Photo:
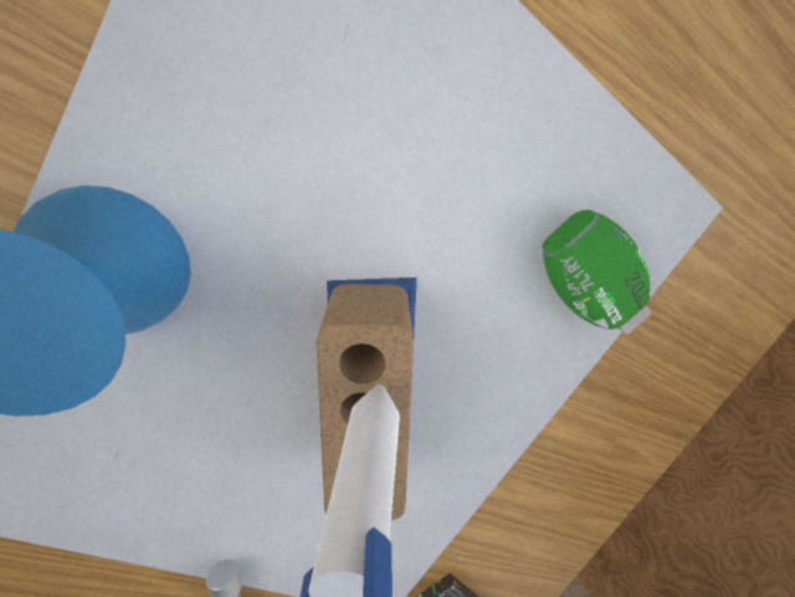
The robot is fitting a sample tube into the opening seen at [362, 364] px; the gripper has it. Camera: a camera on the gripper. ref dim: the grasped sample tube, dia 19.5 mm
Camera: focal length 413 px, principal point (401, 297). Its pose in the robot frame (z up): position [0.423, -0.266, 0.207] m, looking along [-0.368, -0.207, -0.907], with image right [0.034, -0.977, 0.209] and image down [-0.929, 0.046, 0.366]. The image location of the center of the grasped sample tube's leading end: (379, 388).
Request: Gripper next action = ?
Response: Tilt the sample tube's tail end 4.8° to the right and 4.4° nearer to the camera, pivoting on its tip. Move the sample tube 8 mm to the left and 12 mm nearer to the camera. Then guide it straight in.

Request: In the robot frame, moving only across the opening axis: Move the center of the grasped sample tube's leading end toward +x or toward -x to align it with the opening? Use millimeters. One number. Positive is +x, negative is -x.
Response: 12

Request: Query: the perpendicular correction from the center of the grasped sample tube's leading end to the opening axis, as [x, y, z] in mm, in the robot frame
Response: [12.1, 7.4, -1.3]

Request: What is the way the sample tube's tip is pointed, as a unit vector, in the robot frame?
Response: [0.07, -0.26, -0.96]

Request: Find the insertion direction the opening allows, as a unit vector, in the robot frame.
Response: [0.00, -0.17, -0.98]

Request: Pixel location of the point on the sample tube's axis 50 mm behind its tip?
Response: (364, 484)

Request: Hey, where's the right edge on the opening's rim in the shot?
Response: (385, 365)

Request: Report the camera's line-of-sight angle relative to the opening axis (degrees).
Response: 30.9°

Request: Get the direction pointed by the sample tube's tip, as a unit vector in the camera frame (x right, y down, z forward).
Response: [0.05, -0.43, 0.90]

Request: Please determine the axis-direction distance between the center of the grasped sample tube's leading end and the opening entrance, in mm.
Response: 0 mm

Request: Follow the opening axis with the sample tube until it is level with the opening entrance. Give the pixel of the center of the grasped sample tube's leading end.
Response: (379, 388)
